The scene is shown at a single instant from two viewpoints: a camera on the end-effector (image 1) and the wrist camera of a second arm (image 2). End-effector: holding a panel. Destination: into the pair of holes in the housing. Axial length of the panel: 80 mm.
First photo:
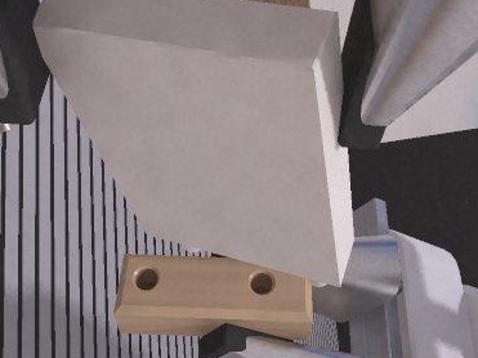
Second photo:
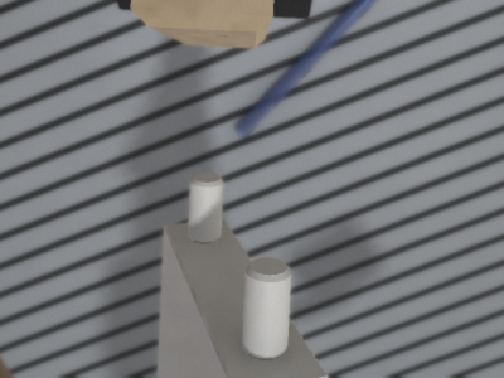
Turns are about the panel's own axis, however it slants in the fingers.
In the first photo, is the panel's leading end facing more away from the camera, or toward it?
away
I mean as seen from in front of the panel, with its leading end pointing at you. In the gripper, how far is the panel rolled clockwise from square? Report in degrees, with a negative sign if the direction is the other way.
-18
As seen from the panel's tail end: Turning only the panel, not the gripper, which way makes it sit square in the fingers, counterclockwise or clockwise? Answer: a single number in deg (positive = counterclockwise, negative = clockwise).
18
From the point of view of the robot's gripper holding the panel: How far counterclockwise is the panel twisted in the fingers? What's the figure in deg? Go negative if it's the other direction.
-18
